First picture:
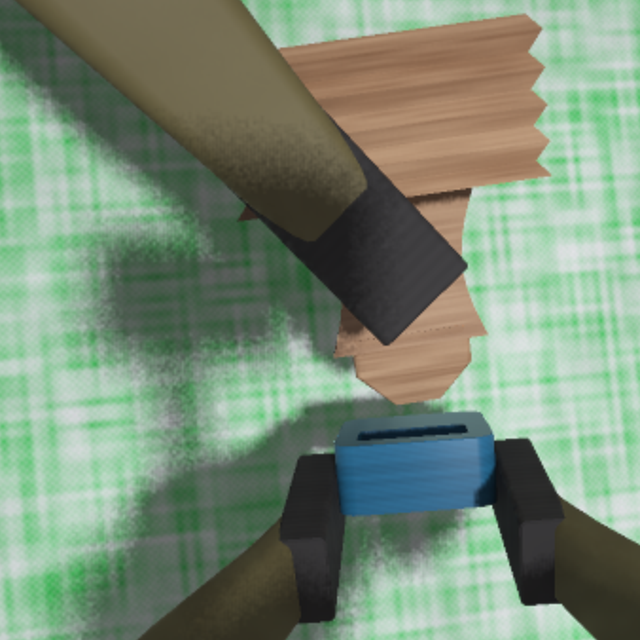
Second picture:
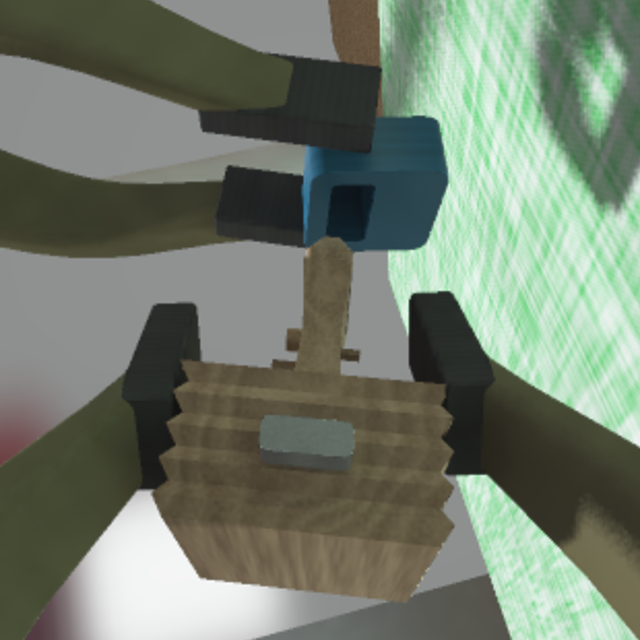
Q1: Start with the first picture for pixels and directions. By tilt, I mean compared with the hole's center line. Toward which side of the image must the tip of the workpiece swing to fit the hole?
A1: Left

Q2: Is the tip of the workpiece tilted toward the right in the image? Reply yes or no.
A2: yes

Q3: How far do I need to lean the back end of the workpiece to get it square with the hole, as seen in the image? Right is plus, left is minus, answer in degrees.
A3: 4°

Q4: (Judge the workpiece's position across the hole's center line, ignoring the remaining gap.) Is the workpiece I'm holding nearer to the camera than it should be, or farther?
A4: It's nearer than it should be.

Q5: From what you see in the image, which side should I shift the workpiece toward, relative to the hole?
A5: The left

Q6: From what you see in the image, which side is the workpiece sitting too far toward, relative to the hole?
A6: The right

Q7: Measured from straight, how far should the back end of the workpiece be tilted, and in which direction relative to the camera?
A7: 9°, away from the camera
